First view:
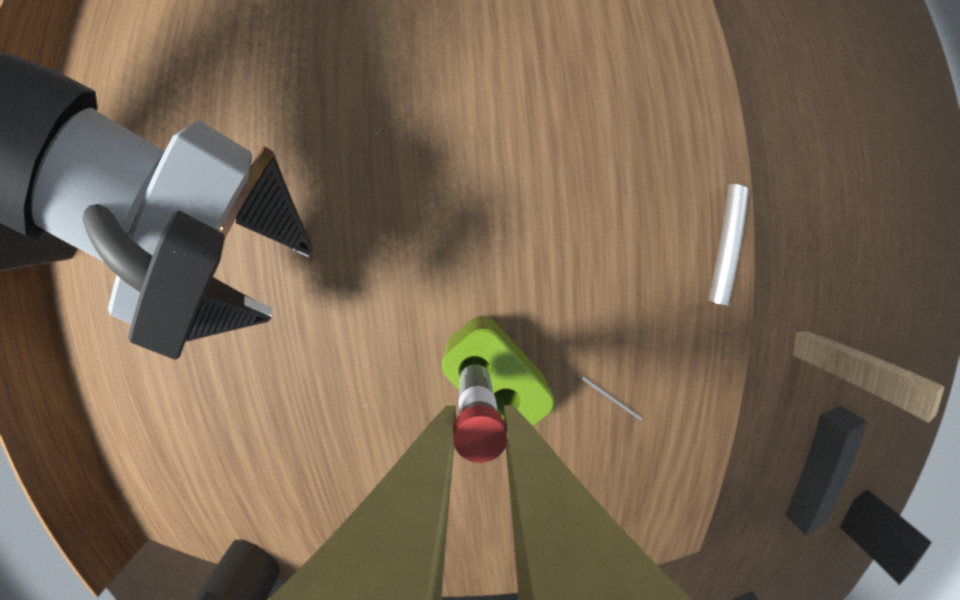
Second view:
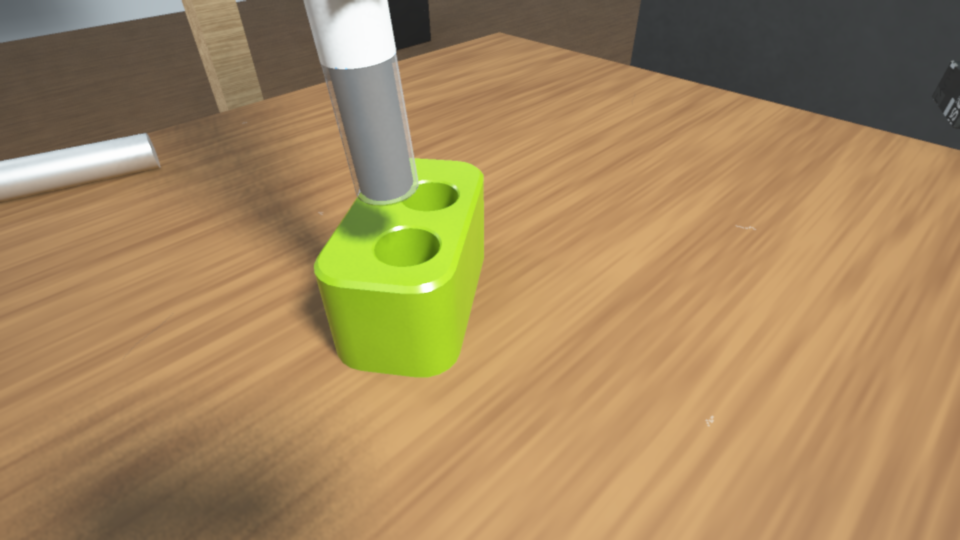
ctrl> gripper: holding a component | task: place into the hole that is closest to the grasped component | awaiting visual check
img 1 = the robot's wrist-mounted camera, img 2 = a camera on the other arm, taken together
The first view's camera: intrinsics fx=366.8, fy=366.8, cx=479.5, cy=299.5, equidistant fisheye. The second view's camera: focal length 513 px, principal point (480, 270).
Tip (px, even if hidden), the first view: (475, 378)
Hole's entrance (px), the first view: (475, 371)
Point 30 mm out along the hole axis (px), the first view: (475, 393)
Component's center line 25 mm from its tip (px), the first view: (476, 396)
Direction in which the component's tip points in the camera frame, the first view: [-0.04, -0.12, 0.99]
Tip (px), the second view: (388, 190)
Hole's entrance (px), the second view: (406, 245)
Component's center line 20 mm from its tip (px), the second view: (371, 113)
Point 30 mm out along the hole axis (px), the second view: (394, 143)
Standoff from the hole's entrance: 18.3 mm
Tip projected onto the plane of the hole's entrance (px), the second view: (396, 249)
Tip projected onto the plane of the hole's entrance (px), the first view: (475, 365)

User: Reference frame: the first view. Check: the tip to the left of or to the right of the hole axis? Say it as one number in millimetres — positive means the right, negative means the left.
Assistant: 0.2

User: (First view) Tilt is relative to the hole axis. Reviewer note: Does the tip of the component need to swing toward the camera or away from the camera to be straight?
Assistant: The tip needs to swing 3.5° toward the camera.

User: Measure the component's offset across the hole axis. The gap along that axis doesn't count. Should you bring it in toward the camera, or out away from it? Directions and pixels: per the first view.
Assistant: Out away from it

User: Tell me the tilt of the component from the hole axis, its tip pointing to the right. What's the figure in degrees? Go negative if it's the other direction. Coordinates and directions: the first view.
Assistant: -1.3

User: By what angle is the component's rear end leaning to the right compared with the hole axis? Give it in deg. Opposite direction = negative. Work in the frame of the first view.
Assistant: 1.3
